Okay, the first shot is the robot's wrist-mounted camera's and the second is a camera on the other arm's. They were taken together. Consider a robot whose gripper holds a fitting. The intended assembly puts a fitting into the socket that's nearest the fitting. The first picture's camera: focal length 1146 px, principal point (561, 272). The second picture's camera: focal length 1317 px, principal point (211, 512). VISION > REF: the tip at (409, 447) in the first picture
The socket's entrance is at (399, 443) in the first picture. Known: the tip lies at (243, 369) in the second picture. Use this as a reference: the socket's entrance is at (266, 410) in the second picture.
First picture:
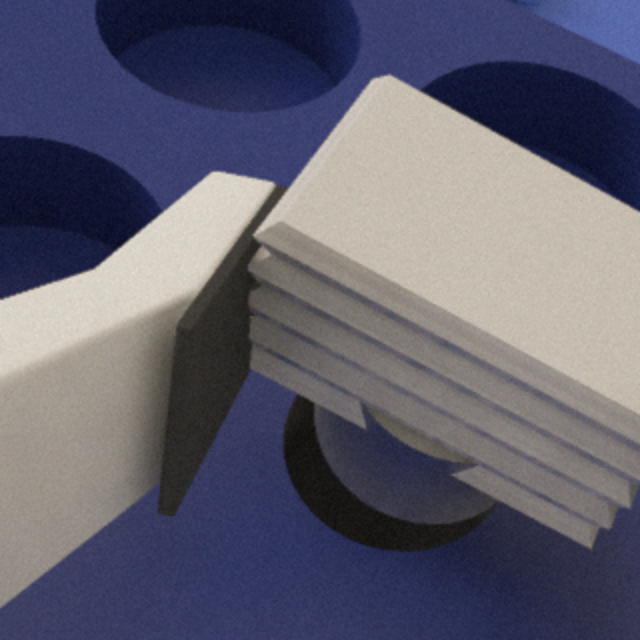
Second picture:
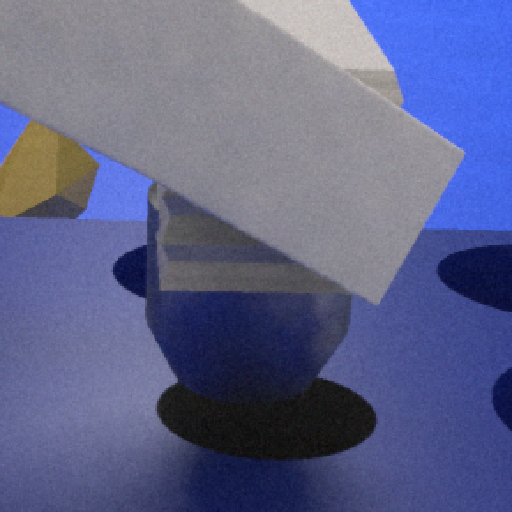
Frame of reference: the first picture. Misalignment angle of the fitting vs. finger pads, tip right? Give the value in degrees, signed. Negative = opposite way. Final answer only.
-9
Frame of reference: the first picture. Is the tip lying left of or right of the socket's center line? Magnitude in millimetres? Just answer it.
1.3 mm right
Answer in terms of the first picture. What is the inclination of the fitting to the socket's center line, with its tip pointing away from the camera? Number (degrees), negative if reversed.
1
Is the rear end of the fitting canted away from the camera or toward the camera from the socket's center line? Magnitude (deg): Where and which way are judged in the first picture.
1 deg toward
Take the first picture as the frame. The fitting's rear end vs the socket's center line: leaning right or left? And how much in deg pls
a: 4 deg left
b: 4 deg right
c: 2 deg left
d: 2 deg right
b
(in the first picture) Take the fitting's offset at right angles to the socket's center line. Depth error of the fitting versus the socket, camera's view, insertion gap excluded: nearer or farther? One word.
nearer
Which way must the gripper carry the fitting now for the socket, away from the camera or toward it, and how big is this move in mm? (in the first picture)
Away from the camera, 3.9 mm.
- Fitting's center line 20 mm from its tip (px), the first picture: (453, 369)
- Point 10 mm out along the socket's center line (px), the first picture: (413, 405)
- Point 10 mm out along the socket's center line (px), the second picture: (271, 342)
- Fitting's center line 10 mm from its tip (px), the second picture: (248, 300)
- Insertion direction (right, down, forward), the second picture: [-0.05, 0.88, 0.48]
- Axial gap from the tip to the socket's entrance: 6.8 mm
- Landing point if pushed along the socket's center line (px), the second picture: (240, 415)
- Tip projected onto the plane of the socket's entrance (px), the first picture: (400, 471)
